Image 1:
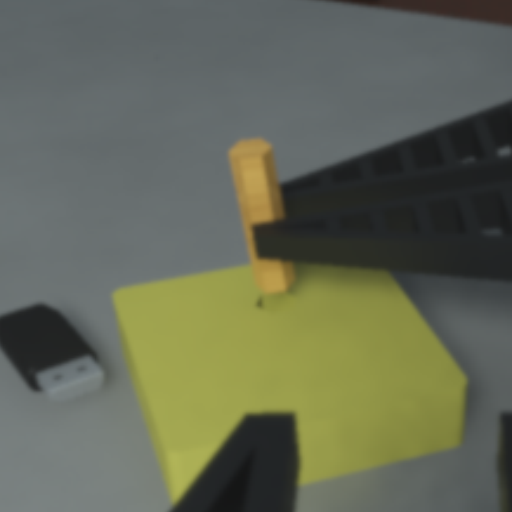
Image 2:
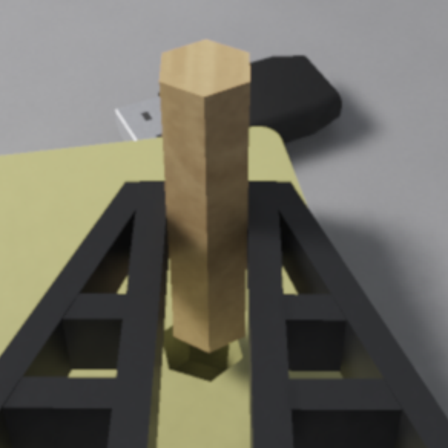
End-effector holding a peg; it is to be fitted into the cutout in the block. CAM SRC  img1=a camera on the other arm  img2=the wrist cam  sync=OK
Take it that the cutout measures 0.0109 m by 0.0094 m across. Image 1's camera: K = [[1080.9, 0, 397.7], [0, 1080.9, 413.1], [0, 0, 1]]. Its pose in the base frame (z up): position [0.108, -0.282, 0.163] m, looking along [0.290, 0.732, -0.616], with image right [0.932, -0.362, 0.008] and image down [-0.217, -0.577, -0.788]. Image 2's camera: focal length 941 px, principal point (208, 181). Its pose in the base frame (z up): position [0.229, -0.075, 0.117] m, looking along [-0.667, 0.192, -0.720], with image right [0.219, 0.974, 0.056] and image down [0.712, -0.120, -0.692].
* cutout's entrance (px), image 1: (277, 301)
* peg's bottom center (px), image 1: (275, 282)
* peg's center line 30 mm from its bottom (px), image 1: (255, 175)
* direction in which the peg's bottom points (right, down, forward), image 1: [0.08, 0.73, 0.68]
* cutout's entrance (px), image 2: (201, 345)
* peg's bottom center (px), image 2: (209, 320)
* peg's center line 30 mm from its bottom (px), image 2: (206, 124)
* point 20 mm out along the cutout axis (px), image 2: (210, 243)
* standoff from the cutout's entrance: 5.3 mm
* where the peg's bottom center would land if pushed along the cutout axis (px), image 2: (207, 345)
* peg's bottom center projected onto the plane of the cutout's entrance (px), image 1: (276, 300)
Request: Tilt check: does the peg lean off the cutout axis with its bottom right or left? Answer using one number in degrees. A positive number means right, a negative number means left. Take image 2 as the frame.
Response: 4
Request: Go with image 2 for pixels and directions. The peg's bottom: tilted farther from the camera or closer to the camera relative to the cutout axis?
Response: closer
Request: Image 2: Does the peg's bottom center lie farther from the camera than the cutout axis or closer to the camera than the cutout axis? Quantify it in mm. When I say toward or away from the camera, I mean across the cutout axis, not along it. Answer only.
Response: farther, 0.1 mm
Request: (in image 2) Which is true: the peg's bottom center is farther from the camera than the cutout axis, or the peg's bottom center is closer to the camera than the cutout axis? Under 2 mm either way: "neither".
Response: neither
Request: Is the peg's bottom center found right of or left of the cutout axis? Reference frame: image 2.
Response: right
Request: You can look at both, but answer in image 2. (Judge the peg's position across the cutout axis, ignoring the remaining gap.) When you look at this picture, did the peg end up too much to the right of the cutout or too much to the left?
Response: right
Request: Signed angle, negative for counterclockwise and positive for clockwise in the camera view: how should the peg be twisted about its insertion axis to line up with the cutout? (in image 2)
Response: -14°
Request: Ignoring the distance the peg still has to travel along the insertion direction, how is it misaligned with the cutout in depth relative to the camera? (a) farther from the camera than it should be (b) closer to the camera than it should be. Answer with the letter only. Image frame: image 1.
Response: a
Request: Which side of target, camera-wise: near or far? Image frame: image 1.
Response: Far.
